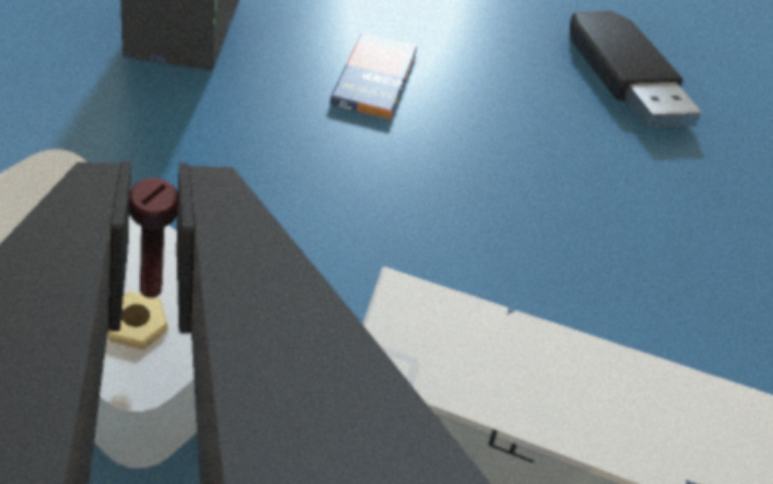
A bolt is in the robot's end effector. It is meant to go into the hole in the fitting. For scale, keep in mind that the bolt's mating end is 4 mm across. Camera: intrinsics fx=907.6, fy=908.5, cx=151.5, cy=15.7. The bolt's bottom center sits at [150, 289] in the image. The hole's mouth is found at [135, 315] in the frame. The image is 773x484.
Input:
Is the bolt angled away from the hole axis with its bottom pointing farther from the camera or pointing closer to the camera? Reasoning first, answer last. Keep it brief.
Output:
If it were straight, the bolt would be seen about 40° from end-on
It's seen about 38° from end-on
Its top leans 40 - 38 = 2° closer to the camera, so its bottom points farther from the camera
So: farther

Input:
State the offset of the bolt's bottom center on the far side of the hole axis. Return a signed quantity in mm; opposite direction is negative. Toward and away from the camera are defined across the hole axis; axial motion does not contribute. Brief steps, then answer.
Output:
Bottom at [150, 289], hole at [135, 315]
Gap along the axis ≈ 6.8 mm
Pushed straight in, it lands at [151, 316]
Its miss has a component of 2.1 px closer to the camera
Scale that way ≈ 4.83 px/mm
Offset = 2.1 / 4.83 = 0.4 mm
So: -0.4

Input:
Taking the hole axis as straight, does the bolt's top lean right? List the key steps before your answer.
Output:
Bottom at [150, 289]
20 mm back along its center line: [153, 205]
If it were straight, that would be at [148, 201]
The difference has a component of 4.6 px right
At about 6.52 px/mm, that's 4.6 / 6.52 = 0.7 mm
Its top leans asin(0.7 / 20) = 2° that way, so its bottom points left
So: yes

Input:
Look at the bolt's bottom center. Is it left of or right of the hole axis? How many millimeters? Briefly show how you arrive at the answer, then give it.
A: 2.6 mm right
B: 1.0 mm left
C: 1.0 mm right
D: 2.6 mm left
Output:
Bottom at [150, 289], hole at [135, 315]
Gap along the axis ≈ 6.8 mm
Pushed straight in, it lands at [151, 316]
Its miss has a component of 15.5 px right
Scale that way ≈ 5.88 px/mm
Offset = 15.5 / 5.88 = 2.6 mm
So: A
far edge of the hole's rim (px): [135, 303]
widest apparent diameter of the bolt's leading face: 24 px
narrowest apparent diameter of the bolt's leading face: 20 px
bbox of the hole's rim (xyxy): [121, 303, 150, 327]
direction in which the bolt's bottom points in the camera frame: [-0.02, 0.82, 0.58]
